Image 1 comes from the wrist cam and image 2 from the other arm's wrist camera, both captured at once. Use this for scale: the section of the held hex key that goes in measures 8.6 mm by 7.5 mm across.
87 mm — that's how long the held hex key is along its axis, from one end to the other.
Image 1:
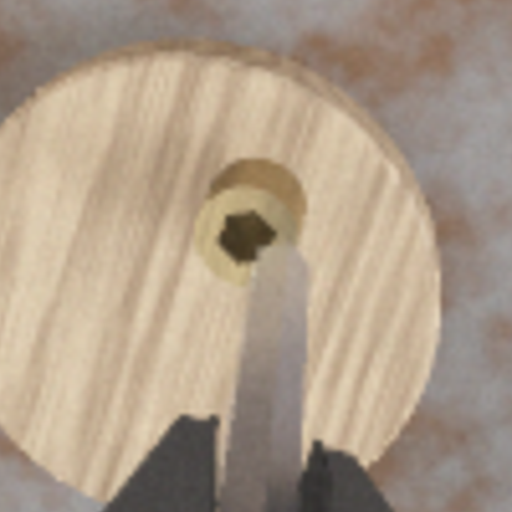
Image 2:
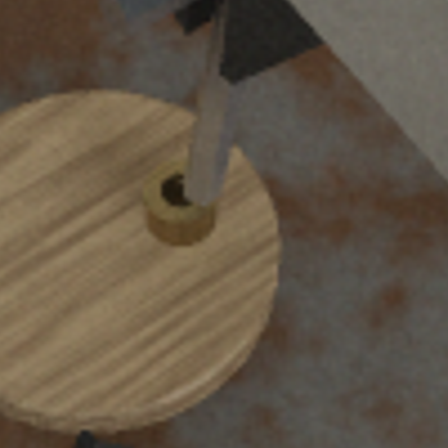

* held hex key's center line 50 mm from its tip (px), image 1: (257, 480)
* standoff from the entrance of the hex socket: 8 mm
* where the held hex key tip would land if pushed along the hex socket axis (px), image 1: (286, 244)

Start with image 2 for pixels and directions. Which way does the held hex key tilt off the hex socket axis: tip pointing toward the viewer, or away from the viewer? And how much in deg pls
toward, 1°
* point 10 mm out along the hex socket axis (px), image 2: (179, 167)
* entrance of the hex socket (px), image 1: (246, 237)
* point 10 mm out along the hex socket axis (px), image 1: (235, 270)
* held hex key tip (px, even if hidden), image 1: (280, 269)
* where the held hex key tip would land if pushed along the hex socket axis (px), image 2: (201, 207)

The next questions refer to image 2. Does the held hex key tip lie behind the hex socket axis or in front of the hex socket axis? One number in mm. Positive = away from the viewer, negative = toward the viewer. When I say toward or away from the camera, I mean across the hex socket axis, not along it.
-4

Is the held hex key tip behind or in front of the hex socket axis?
in front
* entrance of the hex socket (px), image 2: (180, 190)

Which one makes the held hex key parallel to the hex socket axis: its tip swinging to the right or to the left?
right

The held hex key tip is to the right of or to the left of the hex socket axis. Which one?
right

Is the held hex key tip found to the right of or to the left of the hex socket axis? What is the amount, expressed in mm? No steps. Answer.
right, 4 mm
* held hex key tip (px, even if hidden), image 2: (201, 189)
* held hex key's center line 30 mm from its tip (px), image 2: (218, 110)

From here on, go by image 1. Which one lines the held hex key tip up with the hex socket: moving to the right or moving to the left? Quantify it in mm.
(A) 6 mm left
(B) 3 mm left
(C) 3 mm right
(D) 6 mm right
A

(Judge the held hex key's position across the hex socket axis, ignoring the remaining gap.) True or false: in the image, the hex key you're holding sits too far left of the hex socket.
False
